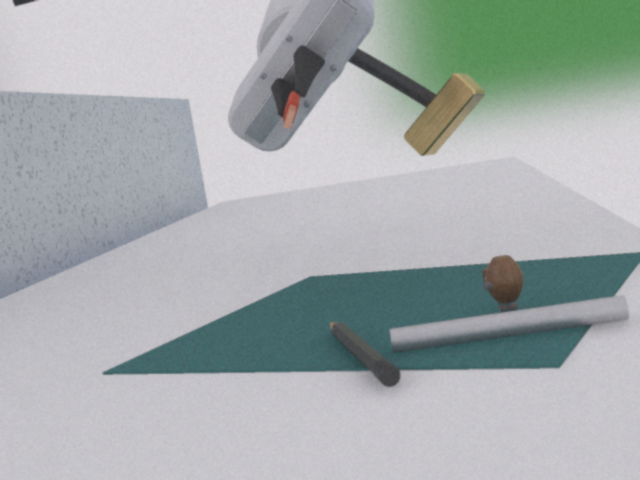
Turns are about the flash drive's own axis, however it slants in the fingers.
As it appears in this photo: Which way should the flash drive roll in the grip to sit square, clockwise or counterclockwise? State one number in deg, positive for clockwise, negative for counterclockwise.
16
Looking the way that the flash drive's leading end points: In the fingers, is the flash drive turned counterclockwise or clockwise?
Clockwise
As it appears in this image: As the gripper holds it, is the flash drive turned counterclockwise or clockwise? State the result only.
Counterclockwise
